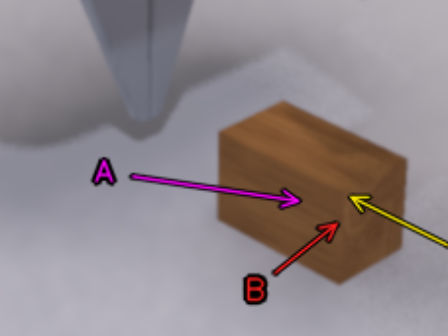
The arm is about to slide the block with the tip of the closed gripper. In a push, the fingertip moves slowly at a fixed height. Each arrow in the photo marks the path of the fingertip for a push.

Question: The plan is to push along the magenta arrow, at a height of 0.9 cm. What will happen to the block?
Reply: It slides along with almost no turn.
